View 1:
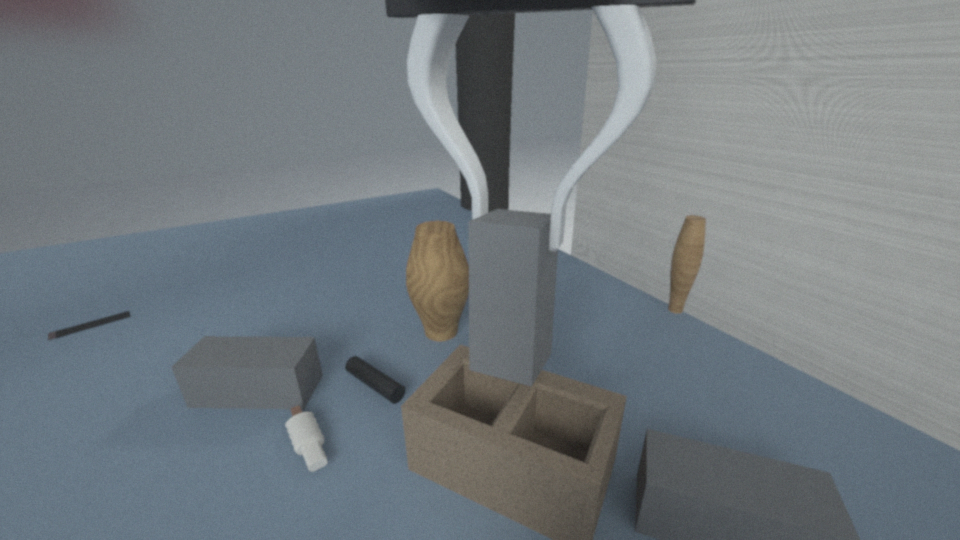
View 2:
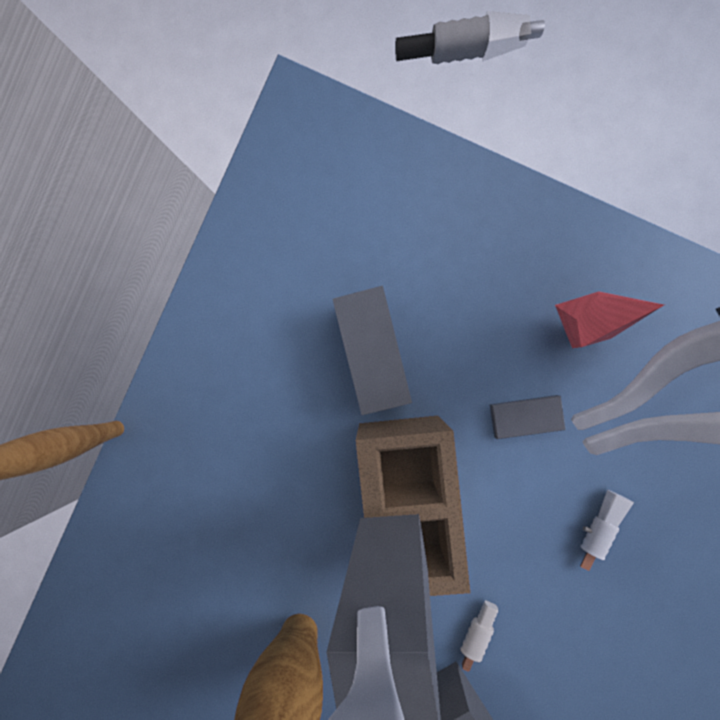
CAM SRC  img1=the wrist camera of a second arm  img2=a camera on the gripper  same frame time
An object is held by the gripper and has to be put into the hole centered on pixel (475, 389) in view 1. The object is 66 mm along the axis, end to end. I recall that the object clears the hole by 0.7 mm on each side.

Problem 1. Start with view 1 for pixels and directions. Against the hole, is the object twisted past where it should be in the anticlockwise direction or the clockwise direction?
anticlockwise
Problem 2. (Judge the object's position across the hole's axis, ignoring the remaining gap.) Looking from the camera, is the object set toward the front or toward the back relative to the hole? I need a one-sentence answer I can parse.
It is set toward the back.
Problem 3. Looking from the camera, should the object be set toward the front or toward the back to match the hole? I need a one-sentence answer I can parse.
It should be set toward the front.
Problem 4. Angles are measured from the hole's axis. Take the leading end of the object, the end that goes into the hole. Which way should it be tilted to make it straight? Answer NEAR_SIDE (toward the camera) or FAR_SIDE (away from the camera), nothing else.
FAR_SIDE
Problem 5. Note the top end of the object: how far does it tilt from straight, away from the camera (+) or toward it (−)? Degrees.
7°
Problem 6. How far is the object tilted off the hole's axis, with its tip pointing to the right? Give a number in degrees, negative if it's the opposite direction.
0
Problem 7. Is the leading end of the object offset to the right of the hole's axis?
yes
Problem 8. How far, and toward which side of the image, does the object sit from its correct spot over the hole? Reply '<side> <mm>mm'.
right 16mm
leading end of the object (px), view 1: (511, 362)
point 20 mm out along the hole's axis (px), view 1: (475, 352)
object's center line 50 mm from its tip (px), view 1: (515, 256)
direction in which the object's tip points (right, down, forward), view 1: [0.00, 0.95, 0.32]
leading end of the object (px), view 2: (393, 544)
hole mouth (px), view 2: (419, 552)
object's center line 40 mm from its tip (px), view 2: (389, 617)
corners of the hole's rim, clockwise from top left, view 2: (387, 526), (445, 521), (451, 578), (393, 582)
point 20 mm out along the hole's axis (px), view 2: (425, 580)
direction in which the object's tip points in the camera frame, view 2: [0.15, -0.08, 0.99]
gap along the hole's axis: 11 mm
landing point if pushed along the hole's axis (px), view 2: (392, 531)
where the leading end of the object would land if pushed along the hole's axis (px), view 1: (511, 380)
